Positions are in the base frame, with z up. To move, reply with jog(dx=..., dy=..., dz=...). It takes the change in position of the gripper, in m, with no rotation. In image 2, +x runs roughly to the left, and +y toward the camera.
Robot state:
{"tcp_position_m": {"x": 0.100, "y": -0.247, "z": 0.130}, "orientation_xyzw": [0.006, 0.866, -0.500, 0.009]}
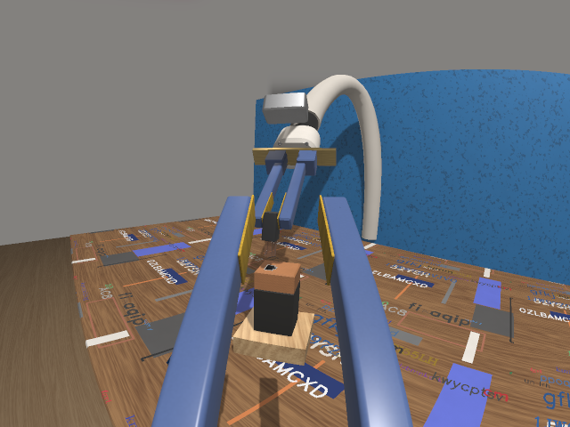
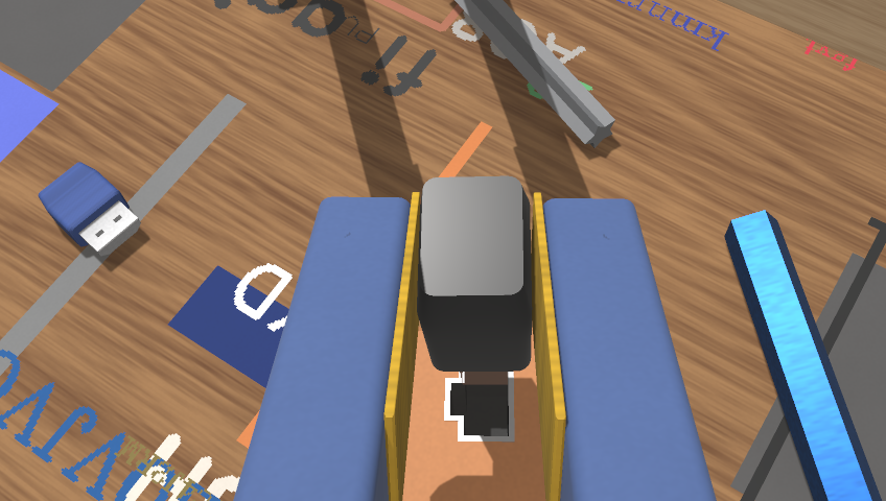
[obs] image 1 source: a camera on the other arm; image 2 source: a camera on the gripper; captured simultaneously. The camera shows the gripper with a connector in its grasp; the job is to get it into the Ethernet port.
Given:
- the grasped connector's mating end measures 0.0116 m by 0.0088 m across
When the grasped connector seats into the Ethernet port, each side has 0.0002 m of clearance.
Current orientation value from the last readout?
[0.006, 0.866, -0.500, 0.009]
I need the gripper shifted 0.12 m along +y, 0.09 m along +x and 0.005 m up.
jog(dx=0.090, dy=0.120, dz=0.005)
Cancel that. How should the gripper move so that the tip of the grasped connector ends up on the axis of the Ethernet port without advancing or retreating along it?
jog(dx=0.000, dy=0.003, dz=0.000)
